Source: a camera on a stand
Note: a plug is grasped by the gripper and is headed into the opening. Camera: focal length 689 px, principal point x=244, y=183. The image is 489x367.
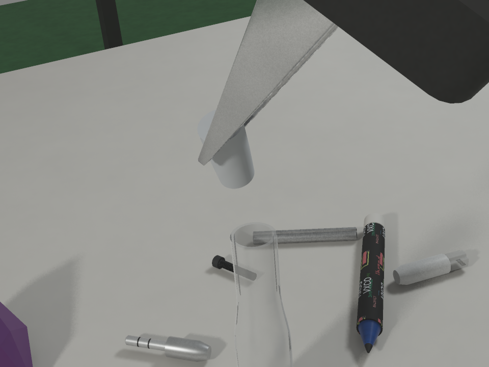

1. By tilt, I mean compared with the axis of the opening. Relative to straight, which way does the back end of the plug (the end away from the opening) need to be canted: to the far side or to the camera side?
Far side

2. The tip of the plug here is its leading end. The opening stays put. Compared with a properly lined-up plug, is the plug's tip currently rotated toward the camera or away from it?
The tip is rotated 20.5° away from the camera.

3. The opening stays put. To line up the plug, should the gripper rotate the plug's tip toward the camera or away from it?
Rotate the tip 20.5° toward the camera.

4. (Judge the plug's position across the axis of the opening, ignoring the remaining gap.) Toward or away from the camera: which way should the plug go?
Toward the camera

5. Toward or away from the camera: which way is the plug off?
Away from the camera

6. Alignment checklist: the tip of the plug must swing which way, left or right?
left

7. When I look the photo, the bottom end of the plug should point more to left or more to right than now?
left

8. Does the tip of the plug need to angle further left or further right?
Further left

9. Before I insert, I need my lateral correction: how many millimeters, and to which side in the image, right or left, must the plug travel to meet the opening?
5 mm, right

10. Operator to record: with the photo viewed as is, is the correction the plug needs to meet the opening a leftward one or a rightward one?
Rightward
